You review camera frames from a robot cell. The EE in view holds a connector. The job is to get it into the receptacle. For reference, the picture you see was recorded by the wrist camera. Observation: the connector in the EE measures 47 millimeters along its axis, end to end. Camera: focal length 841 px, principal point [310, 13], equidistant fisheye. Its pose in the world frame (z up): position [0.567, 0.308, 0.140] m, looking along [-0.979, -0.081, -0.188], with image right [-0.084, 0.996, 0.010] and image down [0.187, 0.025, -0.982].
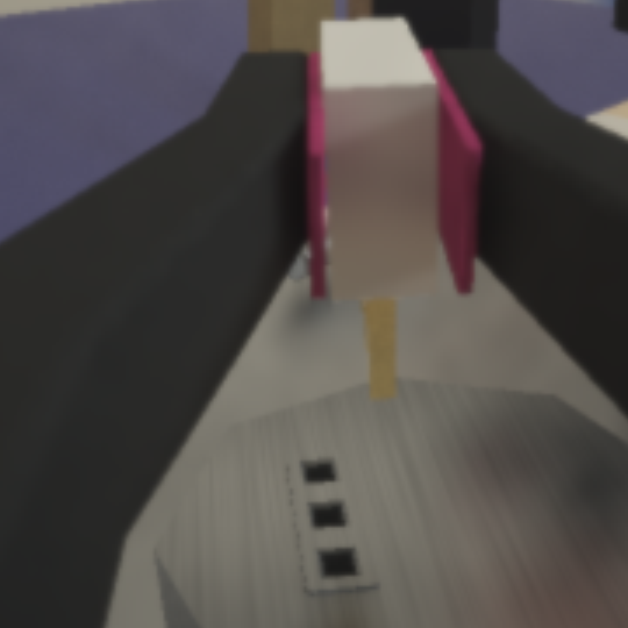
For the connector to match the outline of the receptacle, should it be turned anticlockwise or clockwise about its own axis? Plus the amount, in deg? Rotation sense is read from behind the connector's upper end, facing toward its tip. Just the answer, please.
7° anticlockwise
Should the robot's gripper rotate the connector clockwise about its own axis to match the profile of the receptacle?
No
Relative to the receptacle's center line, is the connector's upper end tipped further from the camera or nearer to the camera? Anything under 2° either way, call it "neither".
neither
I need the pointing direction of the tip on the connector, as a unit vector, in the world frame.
[-0.01, 0.06, -1.00]
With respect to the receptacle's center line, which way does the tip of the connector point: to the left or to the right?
Right
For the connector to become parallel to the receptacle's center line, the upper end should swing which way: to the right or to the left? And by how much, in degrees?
3° right
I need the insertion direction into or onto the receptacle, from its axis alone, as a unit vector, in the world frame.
[0.00, 0.00, -1.00]
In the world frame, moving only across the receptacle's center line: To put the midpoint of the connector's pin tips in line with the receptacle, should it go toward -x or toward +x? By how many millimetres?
0.4 mm +x
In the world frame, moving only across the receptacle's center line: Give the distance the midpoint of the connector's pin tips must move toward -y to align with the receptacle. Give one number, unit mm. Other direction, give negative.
6.6
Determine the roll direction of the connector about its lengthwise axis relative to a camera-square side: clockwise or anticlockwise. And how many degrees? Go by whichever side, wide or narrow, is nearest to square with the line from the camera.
3° anticlockwise
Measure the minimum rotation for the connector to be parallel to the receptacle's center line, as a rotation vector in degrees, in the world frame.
[-3, 0, 0]
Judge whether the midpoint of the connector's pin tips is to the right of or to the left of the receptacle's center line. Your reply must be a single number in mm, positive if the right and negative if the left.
6.6
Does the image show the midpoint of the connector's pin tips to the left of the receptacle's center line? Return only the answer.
No
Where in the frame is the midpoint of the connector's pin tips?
[376, 345]
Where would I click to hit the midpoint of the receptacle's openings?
[328, 514]
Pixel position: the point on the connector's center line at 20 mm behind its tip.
[374, 230]
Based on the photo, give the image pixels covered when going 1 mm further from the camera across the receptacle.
3.8
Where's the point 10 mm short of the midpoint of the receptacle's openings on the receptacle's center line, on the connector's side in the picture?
[329, 474]
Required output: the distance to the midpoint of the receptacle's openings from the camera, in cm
15.5 cm
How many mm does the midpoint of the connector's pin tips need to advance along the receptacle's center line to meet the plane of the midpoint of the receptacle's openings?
37.0 mm
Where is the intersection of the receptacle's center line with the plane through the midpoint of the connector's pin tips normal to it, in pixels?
[333, 345]
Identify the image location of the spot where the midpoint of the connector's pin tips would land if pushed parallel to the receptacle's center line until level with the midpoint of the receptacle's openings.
[366, 514]
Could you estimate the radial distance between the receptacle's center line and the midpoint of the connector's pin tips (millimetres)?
6.6
